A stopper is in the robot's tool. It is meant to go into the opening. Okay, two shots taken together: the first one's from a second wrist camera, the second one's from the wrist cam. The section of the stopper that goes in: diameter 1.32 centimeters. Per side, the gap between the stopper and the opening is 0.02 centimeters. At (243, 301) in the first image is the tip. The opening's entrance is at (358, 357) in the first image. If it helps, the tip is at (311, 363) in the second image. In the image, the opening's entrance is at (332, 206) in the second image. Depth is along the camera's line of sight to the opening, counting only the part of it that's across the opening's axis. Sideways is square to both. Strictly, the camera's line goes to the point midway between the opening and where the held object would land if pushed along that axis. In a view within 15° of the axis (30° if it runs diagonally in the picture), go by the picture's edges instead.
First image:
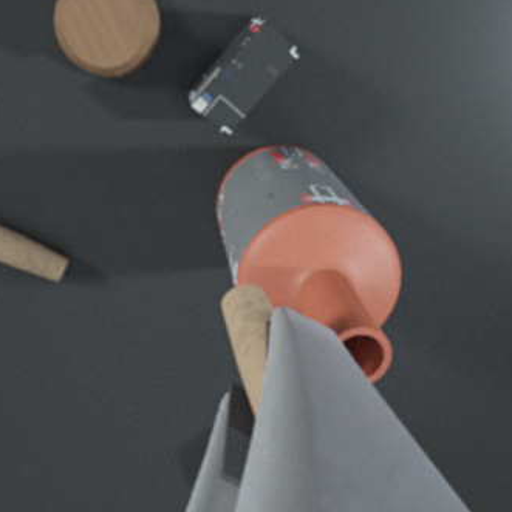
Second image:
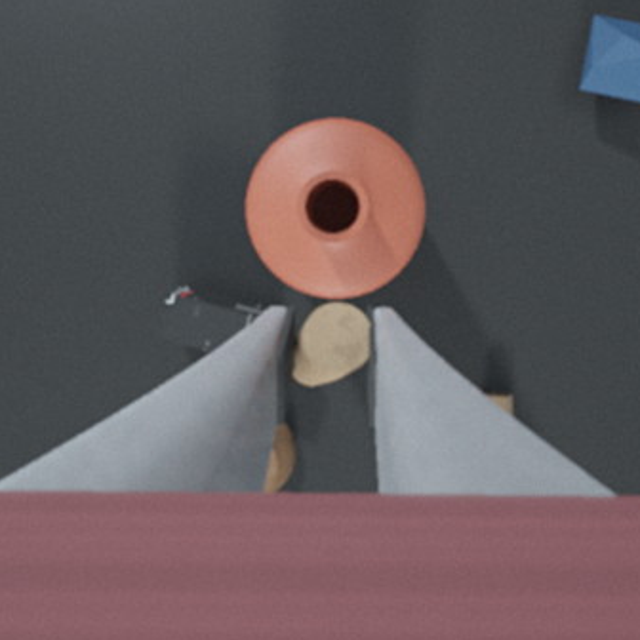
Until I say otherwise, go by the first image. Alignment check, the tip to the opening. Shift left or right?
right
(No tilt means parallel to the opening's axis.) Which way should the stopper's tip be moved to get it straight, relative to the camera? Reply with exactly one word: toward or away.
away
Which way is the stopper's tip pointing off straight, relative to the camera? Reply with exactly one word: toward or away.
toward
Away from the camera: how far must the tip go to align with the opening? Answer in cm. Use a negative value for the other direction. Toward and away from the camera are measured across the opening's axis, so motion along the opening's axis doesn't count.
3.15
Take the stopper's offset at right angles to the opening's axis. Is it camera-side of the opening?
Yes.
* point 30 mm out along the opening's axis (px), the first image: (394, 426)
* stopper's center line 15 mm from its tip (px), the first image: (262, 346)
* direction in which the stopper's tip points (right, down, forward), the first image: [-0.28, -0.60, 0.75]
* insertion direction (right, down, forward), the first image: [-0.10, -0.35, 0.93]
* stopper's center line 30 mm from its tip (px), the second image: (331, 343)
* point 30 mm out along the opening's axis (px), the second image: (329, 204)
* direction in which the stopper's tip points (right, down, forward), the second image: [-0.20, 0.22, 0.95]
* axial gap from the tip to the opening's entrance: 0.77 cm
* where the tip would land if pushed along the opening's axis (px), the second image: (313, 358)
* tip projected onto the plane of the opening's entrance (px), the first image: (239, 287)
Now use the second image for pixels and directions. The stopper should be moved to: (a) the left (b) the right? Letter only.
b
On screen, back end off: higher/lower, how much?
Higher, 17°
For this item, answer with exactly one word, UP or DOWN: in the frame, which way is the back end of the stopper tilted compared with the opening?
UP
